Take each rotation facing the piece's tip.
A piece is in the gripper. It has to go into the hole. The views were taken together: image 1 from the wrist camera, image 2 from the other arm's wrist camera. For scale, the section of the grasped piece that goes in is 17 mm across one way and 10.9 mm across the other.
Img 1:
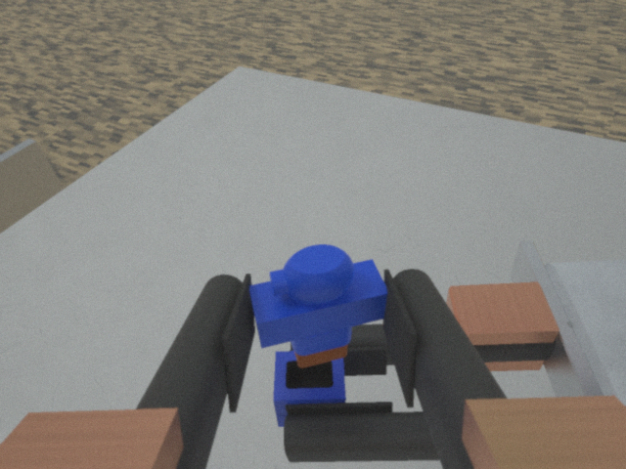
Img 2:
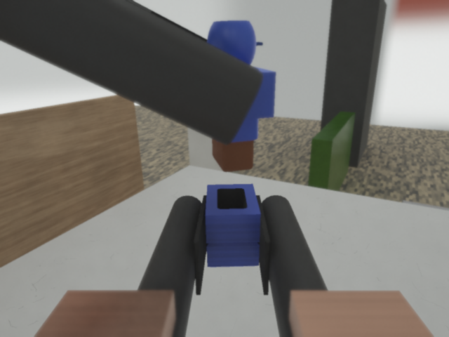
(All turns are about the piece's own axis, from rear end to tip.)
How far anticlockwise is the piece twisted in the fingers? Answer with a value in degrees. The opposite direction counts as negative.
-14
